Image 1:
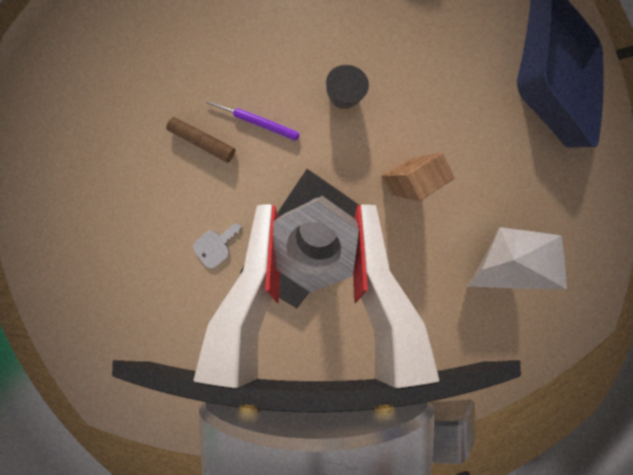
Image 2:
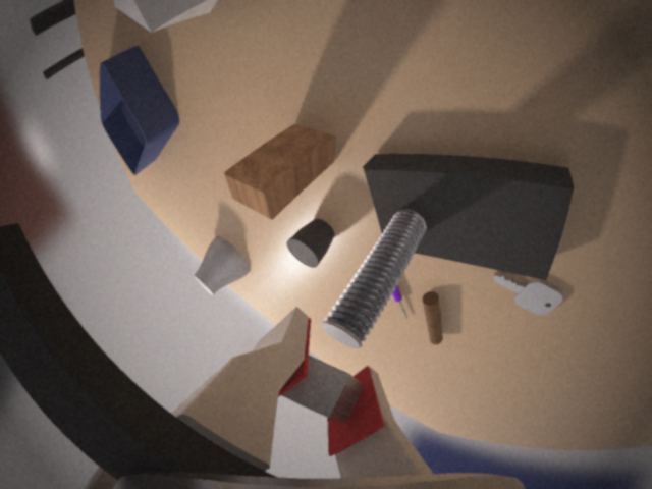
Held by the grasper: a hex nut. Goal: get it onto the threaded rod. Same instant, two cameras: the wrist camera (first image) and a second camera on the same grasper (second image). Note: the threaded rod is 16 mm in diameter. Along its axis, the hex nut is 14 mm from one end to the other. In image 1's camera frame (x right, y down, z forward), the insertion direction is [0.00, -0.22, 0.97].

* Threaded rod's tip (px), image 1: [319, 228]
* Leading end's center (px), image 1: [319, 237]
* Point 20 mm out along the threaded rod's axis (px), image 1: [319, 240]
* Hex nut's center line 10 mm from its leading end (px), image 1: [315, 245]
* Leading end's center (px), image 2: [322, 366]
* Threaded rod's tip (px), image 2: [340, 336]
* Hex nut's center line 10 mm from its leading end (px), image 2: [308, 394]
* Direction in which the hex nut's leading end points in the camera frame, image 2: [0.43, -0.75, 0.51]
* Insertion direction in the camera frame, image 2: [0.55, -0.67, 0.50]
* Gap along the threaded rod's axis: 12.1 mm
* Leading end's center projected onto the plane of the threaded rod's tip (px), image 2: [342, 336]
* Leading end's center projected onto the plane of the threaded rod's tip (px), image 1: [318, 230]
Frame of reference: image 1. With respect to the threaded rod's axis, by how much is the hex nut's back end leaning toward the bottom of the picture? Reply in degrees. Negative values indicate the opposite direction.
2
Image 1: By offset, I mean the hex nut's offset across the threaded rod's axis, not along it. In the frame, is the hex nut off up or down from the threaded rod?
down
